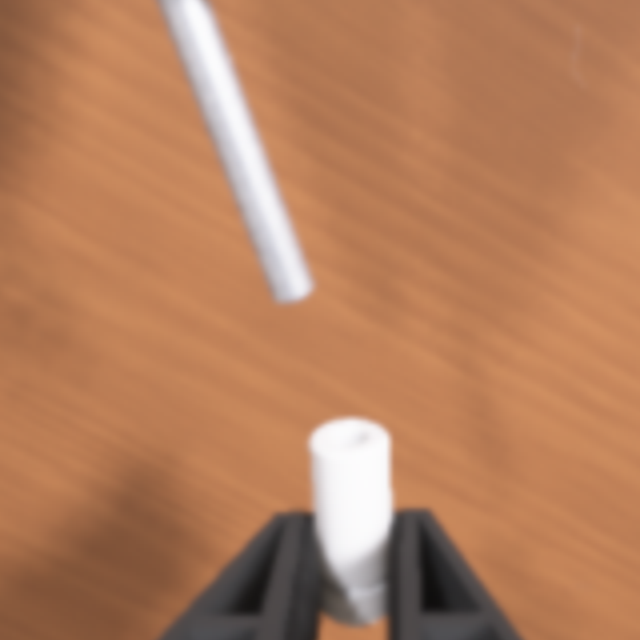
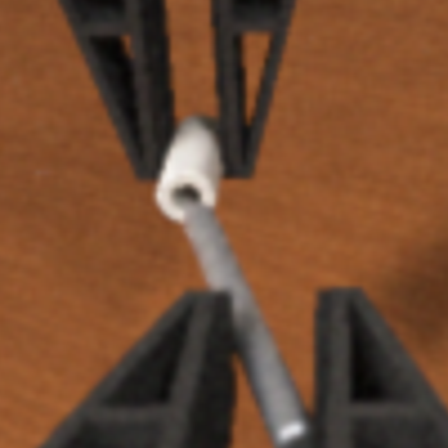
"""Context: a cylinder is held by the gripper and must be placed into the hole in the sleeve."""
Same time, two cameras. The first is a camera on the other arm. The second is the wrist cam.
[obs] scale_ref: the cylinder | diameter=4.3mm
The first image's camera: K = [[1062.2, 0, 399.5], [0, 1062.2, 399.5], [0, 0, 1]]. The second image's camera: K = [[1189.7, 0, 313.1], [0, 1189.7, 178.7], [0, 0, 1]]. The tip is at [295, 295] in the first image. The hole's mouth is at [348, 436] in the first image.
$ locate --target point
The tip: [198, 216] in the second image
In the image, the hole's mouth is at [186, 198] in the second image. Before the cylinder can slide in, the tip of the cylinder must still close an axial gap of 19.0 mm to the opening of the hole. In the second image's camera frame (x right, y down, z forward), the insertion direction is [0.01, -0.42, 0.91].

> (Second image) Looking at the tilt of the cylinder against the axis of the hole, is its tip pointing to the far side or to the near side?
far side
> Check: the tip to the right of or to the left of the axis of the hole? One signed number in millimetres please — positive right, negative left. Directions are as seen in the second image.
2.1
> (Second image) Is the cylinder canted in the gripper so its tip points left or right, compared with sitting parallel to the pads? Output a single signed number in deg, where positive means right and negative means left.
-16
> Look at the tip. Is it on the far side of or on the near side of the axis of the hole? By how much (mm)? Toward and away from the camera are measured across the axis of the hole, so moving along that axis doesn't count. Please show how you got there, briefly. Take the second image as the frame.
The second image: tip at [198, 216], hole at [186, 198]
The first image: tip at [295, 295], hole at [348, 436]
Let g be the gap along the axis, d the offset away from the second image's camera, and s the offset to the right in the second image
s ≈ 2.1 mm
In the second image it looks 1.8 mm out along the axis: 0.45 g + 0.89 d - 0.01 s = 1.8
In the first image it looks 13.9 mm out along the axis: 0.88 g + 0.44 d + 0.16 s = 13.9
Solving: g = 19.3 mm, d = -7.7 mm
=> 7.7 mm to the near side
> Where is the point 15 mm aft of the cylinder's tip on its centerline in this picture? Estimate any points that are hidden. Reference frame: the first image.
[239, 148]
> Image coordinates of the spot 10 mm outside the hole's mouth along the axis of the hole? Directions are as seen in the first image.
[344, 353]
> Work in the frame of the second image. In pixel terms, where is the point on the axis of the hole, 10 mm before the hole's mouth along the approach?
[178, 230]
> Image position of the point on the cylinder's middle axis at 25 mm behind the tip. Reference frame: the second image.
[238, 307]
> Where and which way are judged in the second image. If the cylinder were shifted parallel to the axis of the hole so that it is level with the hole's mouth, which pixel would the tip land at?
[211, 156]
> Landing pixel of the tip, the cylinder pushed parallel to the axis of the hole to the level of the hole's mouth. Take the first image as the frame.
[306, 466]
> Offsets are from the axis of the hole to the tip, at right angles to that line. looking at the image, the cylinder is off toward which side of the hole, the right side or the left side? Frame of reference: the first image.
the left side
